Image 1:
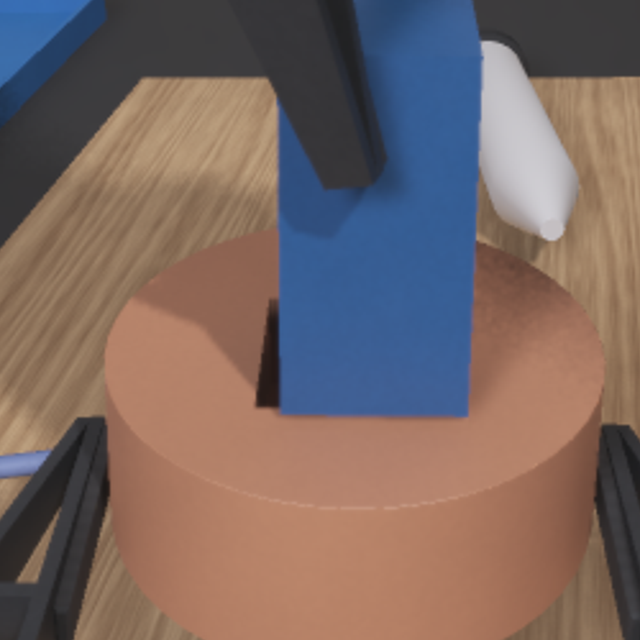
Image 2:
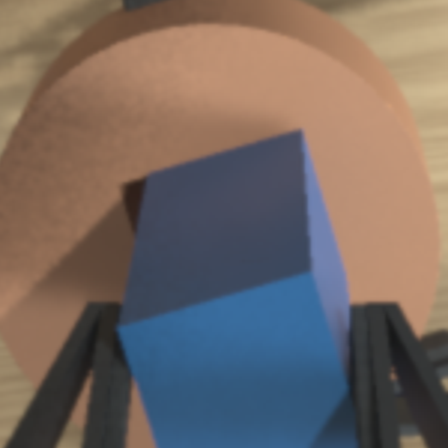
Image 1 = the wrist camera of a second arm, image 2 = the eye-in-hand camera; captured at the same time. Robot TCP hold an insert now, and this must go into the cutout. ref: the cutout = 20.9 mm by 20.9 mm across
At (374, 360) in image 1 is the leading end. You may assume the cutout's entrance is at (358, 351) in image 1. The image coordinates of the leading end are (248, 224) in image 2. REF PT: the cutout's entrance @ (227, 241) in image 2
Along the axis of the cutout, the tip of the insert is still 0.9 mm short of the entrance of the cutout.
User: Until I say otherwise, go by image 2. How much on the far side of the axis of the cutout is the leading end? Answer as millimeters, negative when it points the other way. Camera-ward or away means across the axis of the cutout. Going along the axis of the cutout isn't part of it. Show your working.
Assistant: Image 2: leading end at (248, 224), cutout at (227, 241)
Image 1: leading end at (374, 360), cutout at (358, 351)
Let g be the gap along the axis, d the offset away from image 2's camera, and s the offset to the right in image 2
s ≈ 2.2 mm
In image 2 it looks -2.2 mm out along the axis: 0.39 g + 0.92 d - 0.01 s = -2.2
In image 1 it looks -0.9 mm out along the axis: 0.83 g + 0.19 d - 0.52 s = -0.9
Solving: g = 0.9 mm, d = -2.8 mm
Final answer: -2.8

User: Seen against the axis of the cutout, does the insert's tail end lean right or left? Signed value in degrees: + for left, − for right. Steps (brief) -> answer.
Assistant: Leading end at (248, 224)
30 mm back along its center line: (244, 347)
If it were straight, that would be at (240, 345)
The difference has a component of 4.2 px right
At about 10.16 px/mm, that's 4.2 / 10.16 = 0.4 mm
Its tail end leans asin(0.4 / 30) = 1° that way, so its leading end points left
Final answer: -1

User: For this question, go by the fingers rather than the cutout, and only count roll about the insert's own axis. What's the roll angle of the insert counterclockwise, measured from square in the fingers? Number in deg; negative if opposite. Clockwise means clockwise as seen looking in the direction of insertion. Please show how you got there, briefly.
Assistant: Across its leading end, its midline runs from (171, 246) to (324, 201)
Square in the fingers, that would run from (168, 223) to (327, 224)
So it's rolled about 17° counterclockwise
Final answer: +17
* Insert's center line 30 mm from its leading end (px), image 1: (378, 101)
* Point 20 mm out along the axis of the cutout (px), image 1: (361, 184)
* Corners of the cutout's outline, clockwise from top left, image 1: (269, 298), (448, 301), (460, 411), (254, 408)
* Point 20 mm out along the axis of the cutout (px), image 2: (220, 319)
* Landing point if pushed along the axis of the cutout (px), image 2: (248, 221)
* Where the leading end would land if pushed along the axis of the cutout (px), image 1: (374, 367)

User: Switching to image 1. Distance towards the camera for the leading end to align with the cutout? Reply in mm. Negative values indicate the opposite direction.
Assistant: -3.0

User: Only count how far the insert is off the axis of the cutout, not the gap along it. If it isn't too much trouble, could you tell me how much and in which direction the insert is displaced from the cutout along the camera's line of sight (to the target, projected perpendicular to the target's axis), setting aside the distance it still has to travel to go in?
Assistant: 3.0 mm toward the camera
